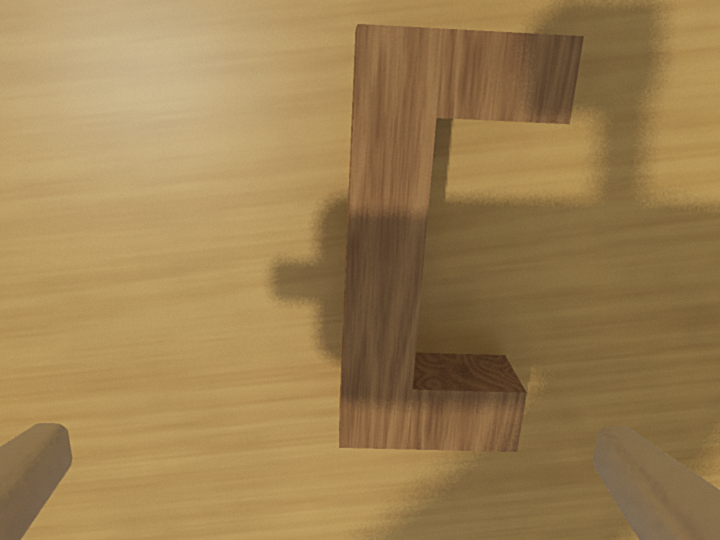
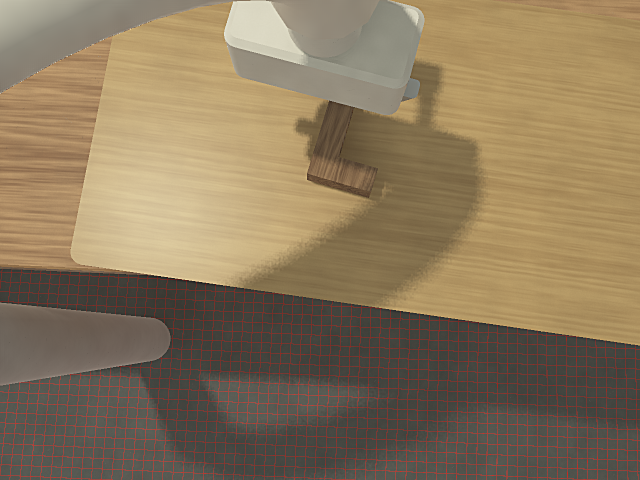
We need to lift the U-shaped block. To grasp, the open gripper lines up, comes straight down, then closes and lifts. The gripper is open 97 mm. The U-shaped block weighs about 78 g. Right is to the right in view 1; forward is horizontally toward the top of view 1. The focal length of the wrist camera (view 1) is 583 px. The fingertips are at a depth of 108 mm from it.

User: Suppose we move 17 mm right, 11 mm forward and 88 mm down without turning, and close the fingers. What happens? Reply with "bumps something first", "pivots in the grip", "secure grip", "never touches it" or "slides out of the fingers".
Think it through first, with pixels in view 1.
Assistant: Open fingertips: [240, 246] and [540, 251]
Their height above the table: 15 mm
Way in: clear.
The fingers overlap it by 12 mm from their tips.
Width at the pads: 23 mm
Once gripped, the pads press on it head-on.
Weight: about 78 g
Center of mass: [416, 251], 11 mm horizontally from the middle of where it's gripped
The pads can hold that.
Answer: secure grip
